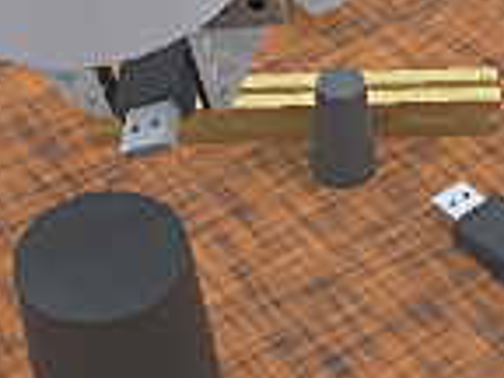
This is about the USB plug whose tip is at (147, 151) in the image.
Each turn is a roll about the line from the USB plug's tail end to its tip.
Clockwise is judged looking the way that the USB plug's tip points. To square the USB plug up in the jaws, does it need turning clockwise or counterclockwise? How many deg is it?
counterclockwise, 16°

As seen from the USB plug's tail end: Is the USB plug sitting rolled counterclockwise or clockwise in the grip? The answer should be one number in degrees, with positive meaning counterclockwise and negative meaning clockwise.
-16

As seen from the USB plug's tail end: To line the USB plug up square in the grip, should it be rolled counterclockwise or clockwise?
counterclockwise
